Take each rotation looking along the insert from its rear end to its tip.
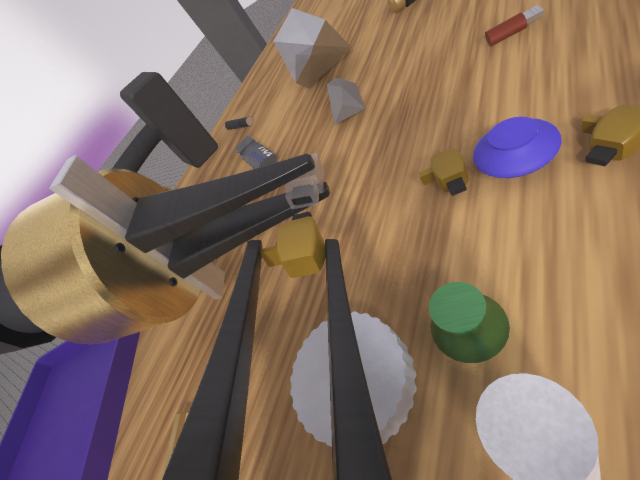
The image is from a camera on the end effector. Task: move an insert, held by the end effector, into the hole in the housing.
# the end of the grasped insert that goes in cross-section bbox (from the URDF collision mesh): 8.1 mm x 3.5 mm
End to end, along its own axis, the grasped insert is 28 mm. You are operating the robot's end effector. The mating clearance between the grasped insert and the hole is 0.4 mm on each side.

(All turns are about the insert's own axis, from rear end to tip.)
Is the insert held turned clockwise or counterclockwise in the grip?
Counterclockwise

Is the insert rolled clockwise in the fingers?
No
